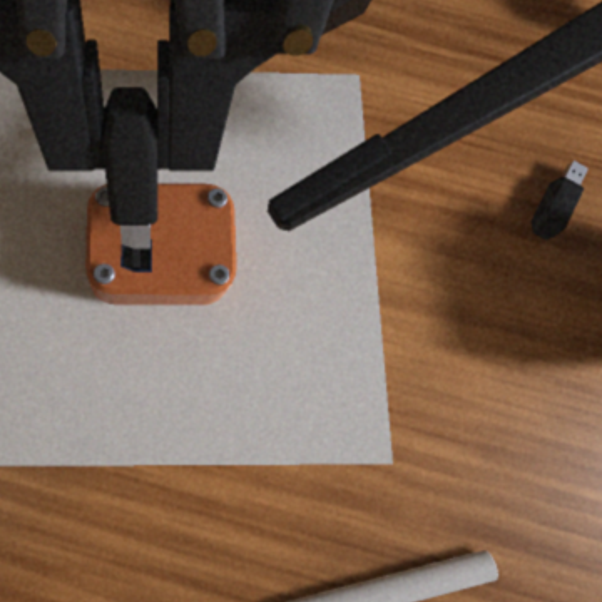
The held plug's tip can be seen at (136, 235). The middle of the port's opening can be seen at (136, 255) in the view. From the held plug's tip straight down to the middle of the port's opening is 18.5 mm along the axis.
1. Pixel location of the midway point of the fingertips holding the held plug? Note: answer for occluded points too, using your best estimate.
(131, 151)
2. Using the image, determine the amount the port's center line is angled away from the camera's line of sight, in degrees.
16°
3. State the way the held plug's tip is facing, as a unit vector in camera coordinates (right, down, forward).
[0.00, 0.52, 0.86]
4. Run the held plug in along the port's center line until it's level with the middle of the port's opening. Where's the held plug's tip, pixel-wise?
(136, 255)
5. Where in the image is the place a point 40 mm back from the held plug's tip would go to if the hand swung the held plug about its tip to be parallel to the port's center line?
(136, 169)
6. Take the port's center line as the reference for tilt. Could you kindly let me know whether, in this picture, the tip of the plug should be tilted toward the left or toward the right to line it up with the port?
The tip should be tilted toward the left.
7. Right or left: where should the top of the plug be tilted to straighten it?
right
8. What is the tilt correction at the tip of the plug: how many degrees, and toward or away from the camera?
19° away from the camera
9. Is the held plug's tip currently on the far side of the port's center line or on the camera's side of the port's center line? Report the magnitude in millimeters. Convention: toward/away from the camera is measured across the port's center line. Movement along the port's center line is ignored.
0 mm
